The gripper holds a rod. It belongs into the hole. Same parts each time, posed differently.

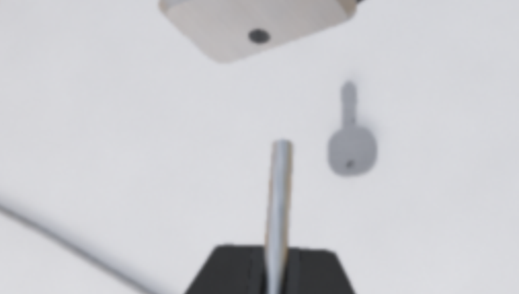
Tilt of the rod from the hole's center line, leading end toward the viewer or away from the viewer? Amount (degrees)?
Away, 1°

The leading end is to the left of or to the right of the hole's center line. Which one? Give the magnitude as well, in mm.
Right, 6.4 mm
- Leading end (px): [283, 145]
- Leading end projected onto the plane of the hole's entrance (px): [290, 40]
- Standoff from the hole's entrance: 26.3 mm

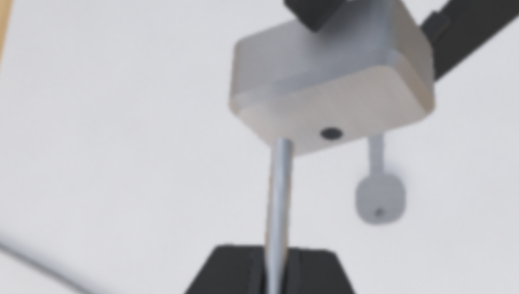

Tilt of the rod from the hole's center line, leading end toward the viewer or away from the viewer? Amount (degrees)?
0°

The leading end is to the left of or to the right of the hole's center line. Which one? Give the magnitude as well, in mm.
Left, 9.4 mm
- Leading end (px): [283, 144]
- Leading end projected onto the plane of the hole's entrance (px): [284, 121]
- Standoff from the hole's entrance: 5.3 mm

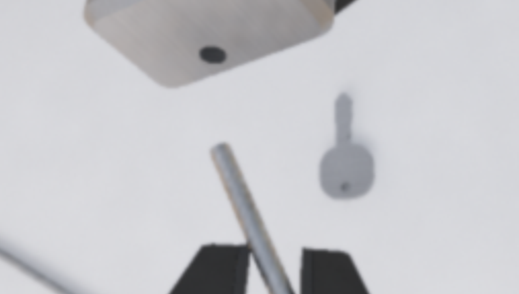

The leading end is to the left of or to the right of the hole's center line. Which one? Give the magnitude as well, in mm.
Right, 3.2 mm
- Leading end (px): [219, 149]
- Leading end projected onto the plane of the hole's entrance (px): [222, 130]
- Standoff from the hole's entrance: 4.3 mm

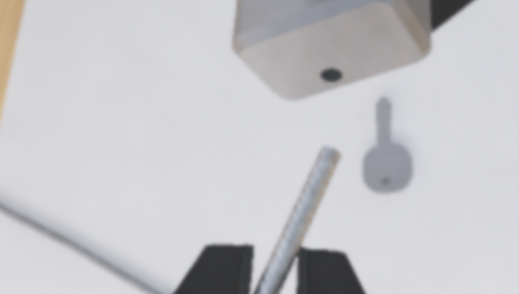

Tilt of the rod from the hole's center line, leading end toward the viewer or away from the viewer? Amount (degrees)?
Away, 2°

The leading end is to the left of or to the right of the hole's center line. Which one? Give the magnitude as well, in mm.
Right, 0.3 mm
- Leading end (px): [330, 153]
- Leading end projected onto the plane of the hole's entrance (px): [333, 71]
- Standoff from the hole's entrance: 19.8 mm

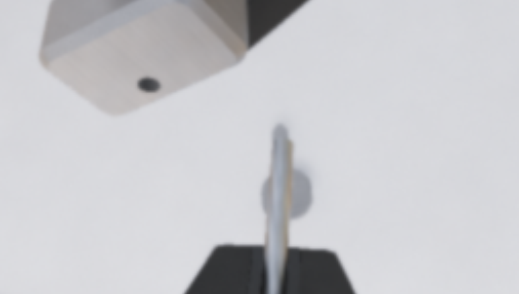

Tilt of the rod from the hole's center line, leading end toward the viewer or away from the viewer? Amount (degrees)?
Toward, 4°

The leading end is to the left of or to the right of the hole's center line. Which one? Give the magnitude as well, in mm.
Right, 26.0 mm
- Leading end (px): [283, 144]
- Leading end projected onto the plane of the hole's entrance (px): [280, 77]
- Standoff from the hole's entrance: 16.9 mm

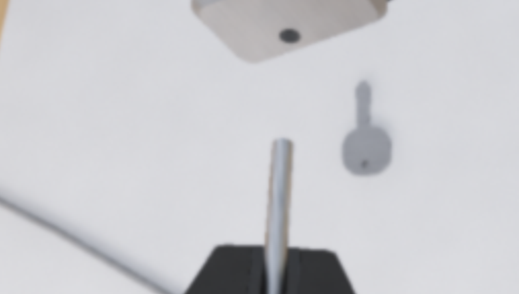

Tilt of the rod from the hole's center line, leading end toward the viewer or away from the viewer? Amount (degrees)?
0°

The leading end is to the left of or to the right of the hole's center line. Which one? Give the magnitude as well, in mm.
0.0 mm
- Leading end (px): [283, 144]
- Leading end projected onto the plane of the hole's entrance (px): [290, 36]
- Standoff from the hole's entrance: 26.9 mm

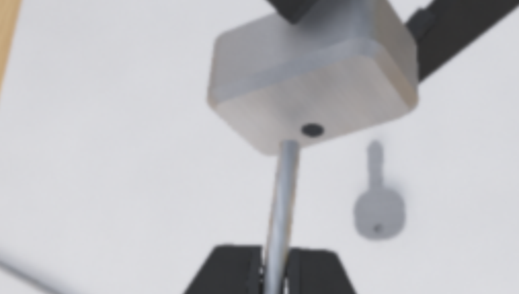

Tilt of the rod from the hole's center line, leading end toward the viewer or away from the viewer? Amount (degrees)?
Toward, 1°

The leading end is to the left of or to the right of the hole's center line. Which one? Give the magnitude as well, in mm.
Left, 4.1 mm
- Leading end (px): [290, 145]
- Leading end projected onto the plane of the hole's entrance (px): [291, 129]
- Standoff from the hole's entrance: 4.0 mm

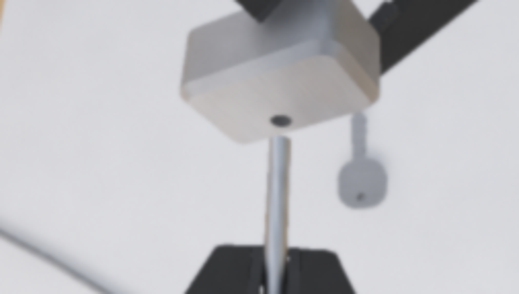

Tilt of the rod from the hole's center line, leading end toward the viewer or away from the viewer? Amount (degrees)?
Toward, 2°

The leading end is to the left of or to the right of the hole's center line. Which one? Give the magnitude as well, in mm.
Right, 0.1 mm
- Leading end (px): [280, 141]
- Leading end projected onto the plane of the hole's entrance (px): [282, 96]
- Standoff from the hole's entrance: 10.4 mm
